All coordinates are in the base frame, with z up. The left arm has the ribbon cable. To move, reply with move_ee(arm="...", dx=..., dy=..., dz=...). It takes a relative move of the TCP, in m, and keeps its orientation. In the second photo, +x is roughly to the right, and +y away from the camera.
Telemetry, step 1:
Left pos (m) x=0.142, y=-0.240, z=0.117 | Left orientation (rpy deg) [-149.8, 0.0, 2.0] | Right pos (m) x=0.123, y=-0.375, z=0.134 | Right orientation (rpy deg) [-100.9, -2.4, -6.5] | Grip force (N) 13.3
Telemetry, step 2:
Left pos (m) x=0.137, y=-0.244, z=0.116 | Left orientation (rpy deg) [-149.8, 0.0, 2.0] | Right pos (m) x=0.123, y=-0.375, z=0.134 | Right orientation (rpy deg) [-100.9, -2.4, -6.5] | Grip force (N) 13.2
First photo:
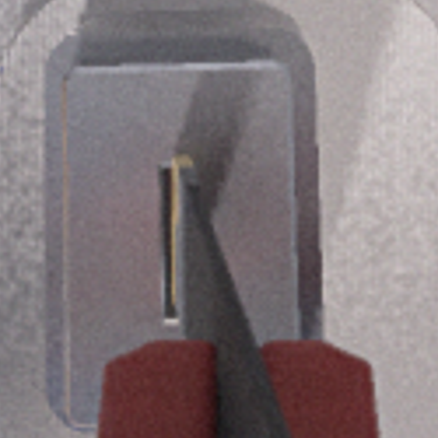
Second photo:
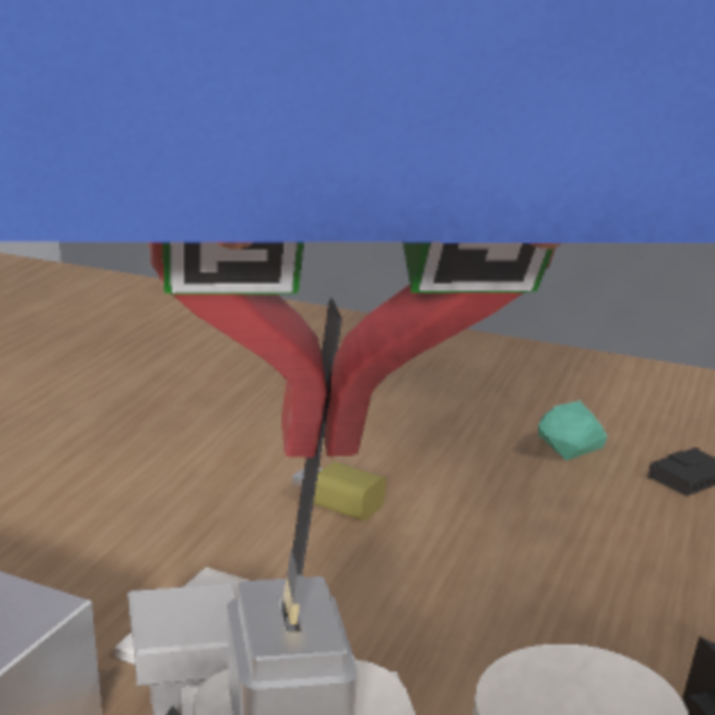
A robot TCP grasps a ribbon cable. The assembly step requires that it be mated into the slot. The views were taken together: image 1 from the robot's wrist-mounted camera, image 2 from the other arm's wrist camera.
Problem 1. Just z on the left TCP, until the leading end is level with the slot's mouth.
move_ee(arm="left", dx=0.000, dy=0.000, dz=0.000)
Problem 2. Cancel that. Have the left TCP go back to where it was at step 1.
move_ee(arm="left", dx=0.005, dy=0.004, dz=0.001)
